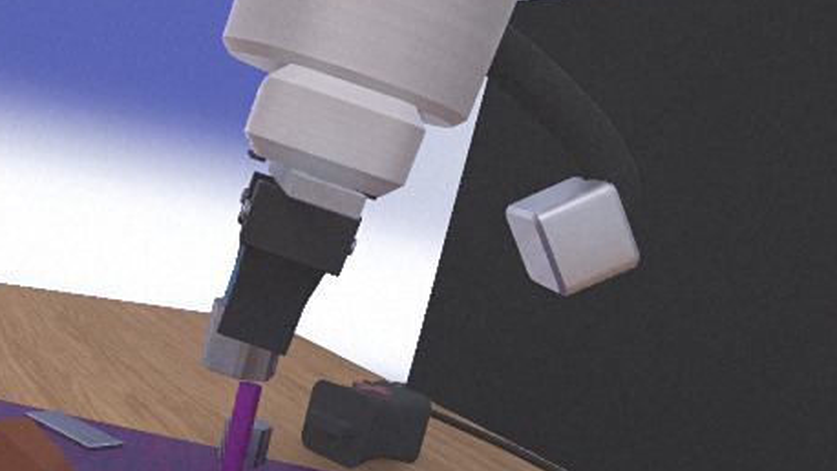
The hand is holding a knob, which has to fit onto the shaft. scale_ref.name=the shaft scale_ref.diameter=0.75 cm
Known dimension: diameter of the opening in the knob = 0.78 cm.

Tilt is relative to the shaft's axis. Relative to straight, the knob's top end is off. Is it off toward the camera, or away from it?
toward
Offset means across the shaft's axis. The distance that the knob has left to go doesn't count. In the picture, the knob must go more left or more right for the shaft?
More right
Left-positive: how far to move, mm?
-5.3 mm
